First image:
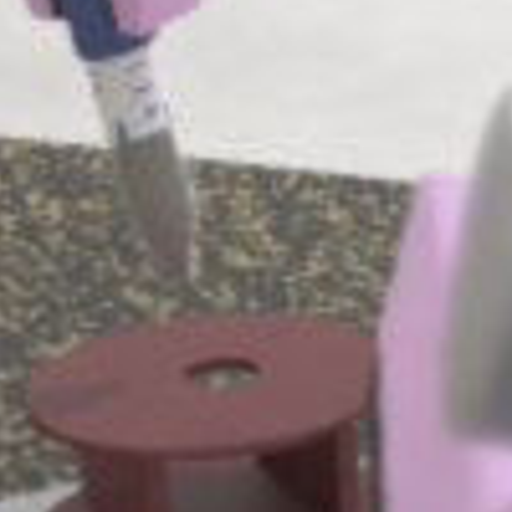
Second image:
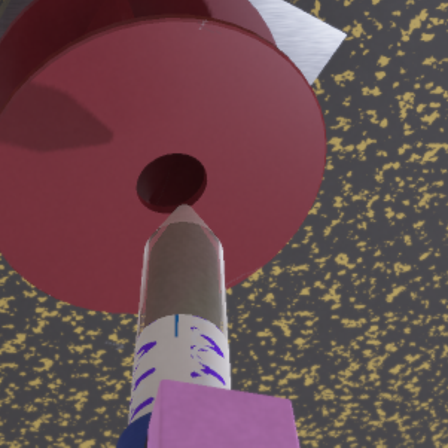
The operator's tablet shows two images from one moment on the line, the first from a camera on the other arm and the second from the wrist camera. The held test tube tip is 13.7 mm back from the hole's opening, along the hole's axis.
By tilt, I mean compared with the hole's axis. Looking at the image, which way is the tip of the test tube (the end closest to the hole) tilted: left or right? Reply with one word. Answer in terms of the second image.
right

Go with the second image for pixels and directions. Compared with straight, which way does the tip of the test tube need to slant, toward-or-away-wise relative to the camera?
Toward the camera

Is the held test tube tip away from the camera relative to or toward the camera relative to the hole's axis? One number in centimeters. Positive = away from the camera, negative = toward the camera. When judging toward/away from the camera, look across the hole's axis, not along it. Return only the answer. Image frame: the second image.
-0.54
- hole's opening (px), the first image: (221, 371)
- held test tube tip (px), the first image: (182, 279)
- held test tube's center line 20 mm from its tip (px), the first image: (148, 158)
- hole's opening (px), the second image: (172, 183)
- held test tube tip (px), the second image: (184, 212)
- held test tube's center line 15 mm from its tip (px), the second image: (183, 286)
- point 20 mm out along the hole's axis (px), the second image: (201, 272)
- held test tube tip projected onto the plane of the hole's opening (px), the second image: (165, 156)
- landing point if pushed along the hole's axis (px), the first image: (189, 368)
